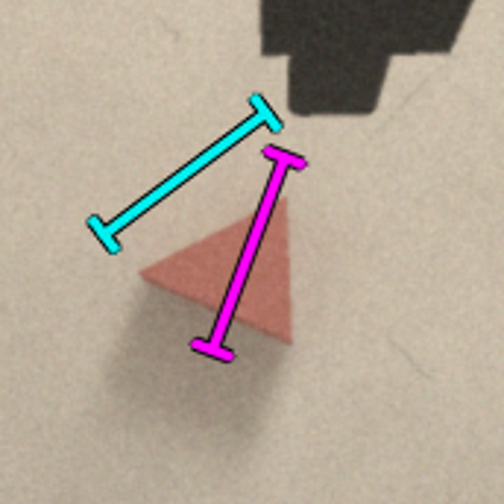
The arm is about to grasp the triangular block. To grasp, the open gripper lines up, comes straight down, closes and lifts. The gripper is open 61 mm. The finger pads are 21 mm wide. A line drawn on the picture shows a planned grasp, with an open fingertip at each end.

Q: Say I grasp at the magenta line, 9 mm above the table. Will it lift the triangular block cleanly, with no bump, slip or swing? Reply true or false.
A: true
